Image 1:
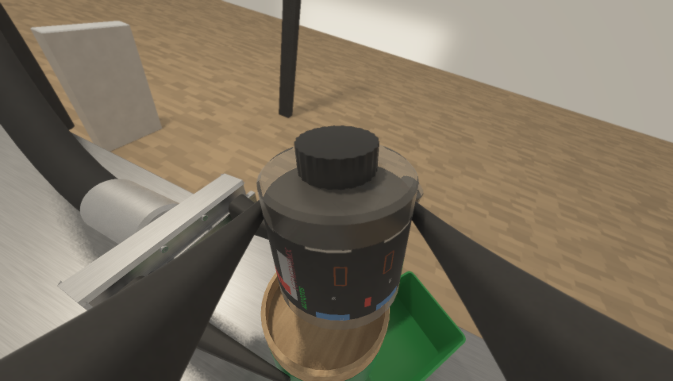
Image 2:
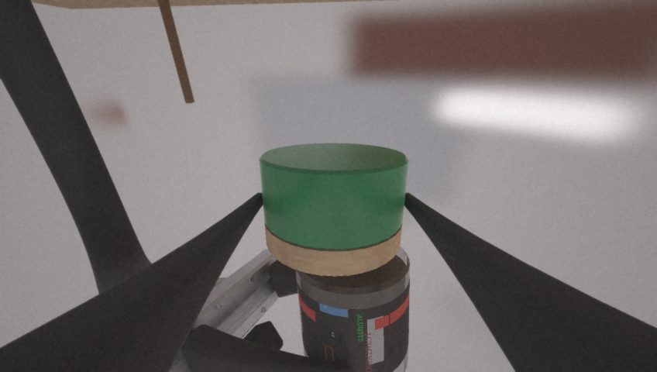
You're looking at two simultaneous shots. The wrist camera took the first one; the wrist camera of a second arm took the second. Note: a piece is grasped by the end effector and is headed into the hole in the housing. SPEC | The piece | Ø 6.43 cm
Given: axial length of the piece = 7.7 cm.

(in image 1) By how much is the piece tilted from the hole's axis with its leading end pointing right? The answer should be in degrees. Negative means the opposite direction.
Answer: 2.3
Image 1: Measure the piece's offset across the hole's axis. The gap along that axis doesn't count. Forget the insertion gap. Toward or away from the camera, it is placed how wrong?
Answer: Too far away from the camera
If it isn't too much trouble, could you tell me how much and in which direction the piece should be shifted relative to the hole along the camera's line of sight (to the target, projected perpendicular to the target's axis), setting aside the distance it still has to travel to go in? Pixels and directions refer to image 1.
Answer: 8 mm toward the camera
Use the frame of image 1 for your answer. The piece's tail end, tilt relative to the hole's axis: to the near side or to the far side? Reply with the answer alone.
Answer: far side
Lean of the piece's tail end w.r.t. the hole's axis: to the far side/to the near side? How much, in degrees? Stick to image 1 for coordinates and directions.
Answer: far side, 5.0°
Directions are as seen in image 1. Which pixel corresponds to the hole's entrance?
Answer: (325, 299)
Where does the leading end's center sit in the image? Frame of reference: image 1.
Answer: (339, 271)
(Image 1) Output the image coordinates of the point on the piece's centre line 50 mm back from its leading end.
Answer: (337, 197)
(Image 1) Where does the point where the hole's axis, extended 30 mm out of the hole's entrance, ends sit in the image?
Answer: (325, 268)
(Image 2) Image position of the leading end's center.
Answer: (350, 253)
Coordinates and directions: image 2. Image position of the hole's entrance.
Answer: (332, 233)
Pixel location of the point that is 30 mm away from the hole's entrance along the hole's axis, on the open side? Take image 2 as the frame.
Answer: (332, 279)
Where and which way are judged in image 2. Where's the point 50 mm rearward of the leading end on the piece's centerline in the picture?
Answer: (354, 326)
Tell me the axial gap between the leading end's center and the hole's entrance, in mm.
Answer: 15 mm
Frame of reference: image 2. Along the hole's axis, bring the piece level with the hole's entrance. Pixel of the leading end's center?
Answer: (351, 230)
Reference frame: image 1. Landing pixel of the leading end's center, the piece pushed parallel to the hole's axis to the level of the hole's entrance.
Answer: (338, 285)
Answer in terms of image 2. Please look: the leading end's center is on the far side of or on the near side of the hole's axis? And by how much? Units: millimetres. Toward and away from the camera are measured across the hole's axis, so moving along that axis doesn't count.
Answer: far side, 3 mm
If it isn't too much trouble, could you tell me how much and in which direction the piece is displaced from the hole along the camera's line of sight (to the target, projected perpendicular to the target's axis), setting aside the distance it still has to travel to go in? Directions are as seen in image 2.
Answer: 3 mm away from the camera
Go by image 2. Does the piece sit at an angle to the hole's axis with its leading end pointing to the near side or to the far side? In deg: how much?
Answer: far side, 4.0°
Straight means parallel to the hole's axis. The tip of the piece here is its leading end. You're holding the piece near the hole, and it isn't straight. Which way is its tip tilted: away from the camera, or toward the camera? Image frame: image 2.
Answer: away
